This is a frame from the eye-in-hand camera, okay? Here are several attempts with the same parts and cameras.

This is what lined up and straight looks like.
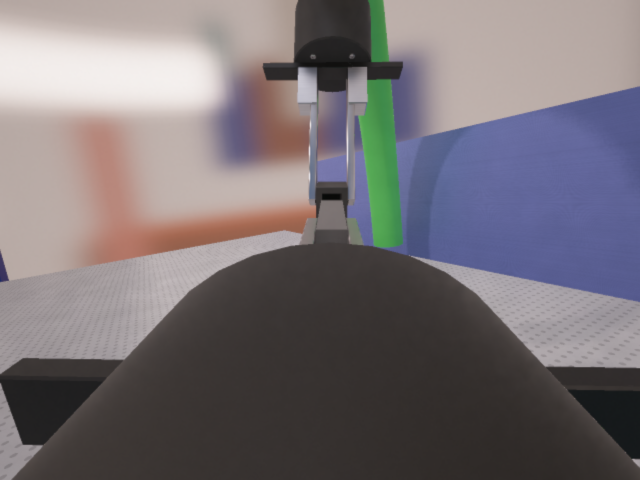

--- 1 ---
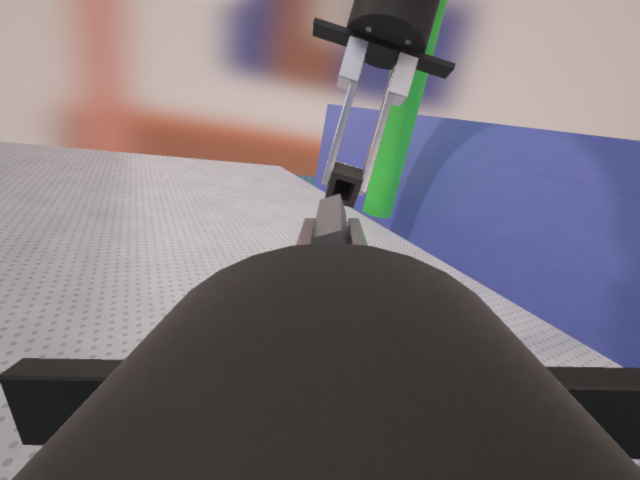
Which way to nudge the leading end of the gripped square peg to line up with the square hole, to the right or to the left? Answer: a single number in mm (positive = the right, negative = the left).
6.8

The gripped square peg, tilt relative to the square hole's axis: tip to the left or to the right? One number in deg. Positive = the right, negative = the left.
-2

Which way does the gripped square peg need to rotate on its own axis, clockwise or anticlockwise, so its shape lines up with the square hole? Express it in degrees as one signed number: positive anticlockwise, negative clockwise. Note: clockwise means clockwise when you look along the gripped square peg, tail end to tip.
-34

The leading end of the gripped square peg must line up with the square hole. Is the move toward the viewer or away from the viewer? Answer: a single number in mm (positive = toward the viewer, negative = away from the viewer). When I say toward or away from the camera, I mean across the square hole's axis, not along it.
-0.7

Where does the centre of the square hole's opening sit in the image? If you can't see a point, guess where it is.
(343, 190)

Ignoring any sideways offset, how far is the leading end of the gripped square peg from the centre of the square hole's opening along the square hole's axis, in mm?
Can't tell exactly from this far: roughly 21 to 49 mm. A closer look would settle it.

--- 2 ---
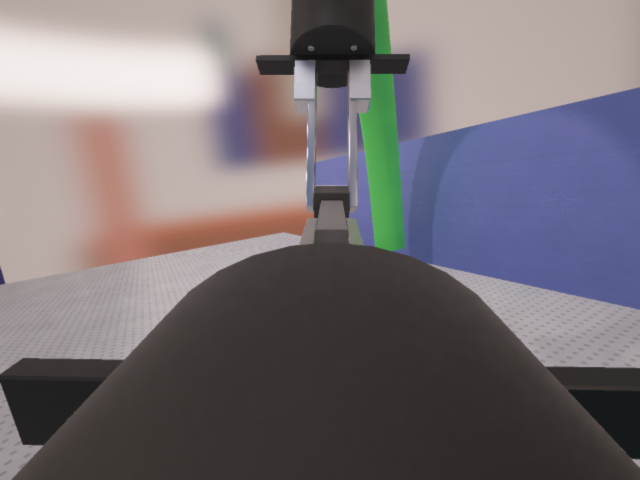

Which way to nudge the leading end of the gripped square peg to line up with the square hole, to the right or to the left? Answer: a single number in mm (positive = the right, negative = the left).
-0.1

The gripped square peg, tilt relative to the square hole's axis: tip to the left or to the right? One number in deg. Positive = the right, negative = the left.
0

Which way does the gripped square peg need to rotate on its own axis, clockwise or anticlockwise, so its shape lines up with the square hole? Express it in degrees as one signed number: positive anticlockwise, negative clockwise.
0

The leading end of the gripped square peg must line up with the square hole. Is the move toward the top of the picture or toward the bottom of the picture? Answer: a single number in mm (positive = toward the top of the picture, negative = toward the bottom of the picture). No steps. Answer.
0.0

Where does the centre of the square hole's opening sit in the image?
(331, 210)

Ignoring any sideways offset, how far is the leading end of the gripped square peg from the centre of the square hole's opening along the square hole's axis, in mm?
Can't tell exactly when looking along the axis: roughly 0 to 9 mm. A look from the side would settle it.

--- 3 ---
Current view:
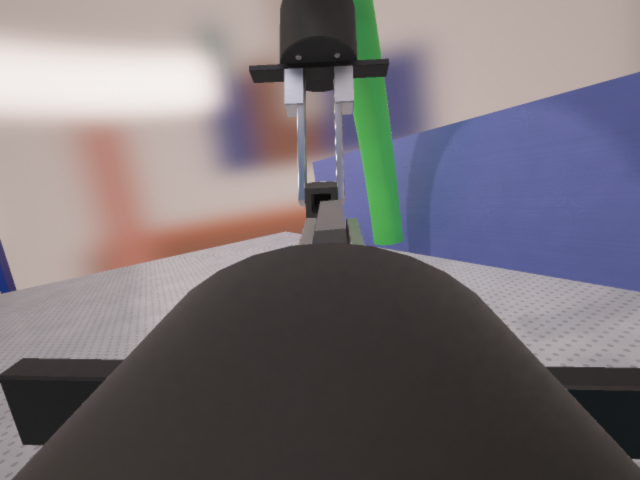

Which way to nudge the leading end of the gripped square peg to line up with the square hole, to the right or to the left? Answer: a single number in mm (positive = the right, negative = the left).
-8.6

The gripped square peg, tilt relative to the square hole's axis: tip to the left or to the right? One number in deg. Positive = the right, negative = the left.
0

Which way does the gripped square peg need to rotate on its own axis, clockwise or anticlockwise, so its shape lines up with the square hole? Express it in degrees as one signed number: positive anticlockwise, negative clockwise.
-3

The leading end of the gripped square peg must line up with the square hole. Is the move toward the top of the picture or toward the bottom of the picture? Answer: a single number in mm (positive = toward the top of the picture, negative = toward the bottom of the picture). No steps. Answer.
-0.2

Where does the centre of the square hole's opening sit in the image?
(321, 203)

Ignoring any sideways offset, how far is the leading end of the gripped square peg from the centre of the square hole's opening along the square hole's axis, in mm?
Can't tell exactly when looking along the axis: roughly 10 to 37 mm. A look from the side would settle it.

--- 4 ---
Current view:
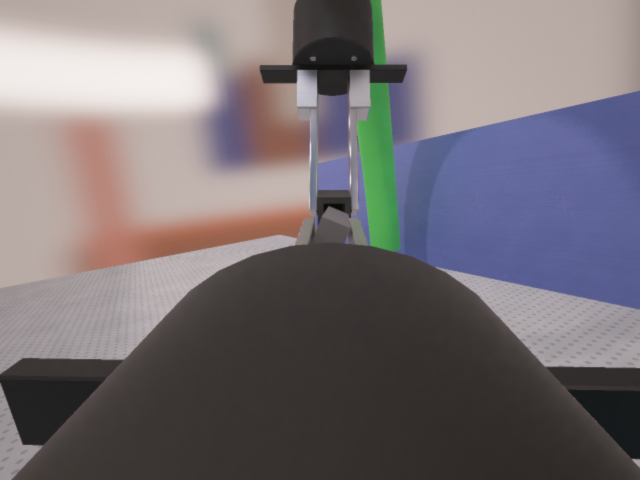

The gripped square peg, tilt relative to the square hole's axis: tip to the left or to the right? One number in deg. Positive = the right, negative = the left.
3

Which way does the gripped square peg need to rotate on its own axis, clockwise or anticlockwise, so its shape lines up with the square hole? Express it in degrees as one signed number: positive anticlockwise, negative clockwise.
22

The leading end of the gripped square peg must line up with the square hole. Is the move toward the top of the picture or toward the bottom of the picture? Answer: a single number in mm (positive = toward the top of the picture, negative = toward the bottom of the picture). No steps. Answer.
2.0

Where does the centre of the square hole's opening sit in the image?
(334, 213)

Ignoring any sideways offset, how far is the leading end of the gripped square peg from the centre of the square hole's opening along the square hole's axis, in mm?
Can't tell exactly when looking along the axis: roughly 0 to 20 mm. A look from the side would settle it.

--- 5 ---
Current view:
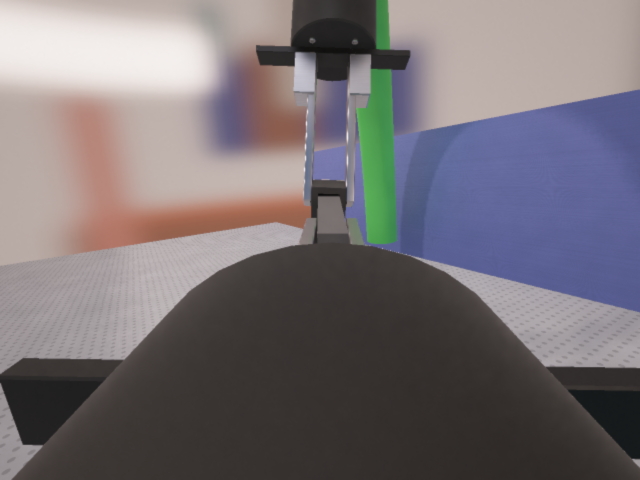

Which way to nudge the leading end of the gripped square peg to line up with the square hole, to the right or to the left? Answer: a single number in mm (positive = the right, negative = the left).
0.0

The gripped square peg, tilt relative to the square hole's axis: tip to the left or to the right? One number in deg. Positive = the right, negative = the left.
-1

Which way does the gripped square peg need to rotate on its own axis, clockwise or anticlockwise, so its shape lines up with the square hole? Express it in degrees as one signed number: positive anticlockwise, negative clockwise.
-2

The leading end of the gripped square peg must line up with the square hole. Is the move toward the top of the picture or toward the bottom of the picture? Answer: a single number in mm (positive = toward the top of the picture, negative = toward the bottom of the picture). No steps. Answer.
0.2

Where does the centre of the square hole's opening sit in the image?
(328, 204)

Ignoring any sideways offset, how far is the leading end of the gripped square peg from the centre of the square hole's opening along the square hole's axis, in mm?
Can't tell exactly when looking along the axis: roughly 0 to 14 mm. A look from the side would settle it.

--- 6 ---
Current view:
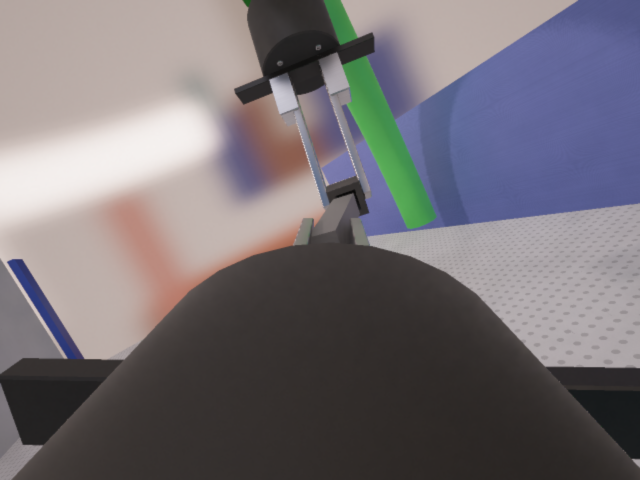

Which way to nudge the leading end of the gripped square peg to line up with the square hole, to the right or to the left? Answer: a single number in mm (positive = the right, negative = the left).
1.6

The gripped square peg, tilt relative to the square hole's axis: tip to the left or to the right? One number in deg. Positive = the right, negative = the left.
10

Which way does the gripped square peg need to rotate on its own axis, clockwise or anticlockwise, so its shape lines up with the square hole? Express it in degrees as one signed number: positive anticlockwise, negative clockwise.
0

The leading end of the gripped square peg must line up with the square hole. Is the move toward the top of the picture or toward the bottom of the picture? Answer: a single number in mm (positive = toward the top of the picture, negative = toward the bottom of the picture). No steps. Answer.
0.5

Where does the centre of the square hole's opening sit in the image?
(348, 202)

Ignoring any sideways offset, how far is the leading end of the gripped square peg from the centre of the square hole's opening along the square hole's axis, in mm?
Can't tell exactly when looking along the axis: roughly 0 to 19 mm. A look from the side would settle it.

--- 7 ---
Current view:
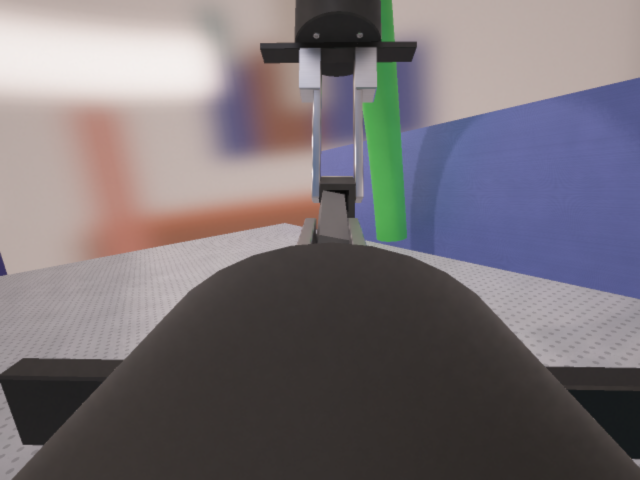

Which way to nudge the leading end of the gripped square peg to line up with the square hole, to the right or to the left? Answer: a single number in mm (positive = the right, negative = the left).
4.4

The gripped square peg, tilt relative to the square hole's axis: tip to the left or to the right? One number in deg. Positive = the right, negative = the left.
0

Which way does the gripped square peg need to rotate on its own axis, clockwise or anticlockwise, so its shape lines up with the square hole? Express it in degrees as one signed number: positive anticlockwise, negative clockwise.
11

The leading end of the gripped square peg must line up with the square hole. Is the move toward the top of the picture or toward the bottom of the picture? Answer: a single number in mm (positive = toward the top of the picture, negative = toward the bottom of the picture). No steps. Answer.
0.3

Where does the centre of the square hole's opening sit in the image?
(337, 201)

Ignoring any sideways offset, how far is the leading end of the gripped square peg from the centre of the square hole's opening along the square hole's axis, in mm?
Can't tell exactly when looking along the axis: roughly 0 to 11 mm. A look from the side would settle it.
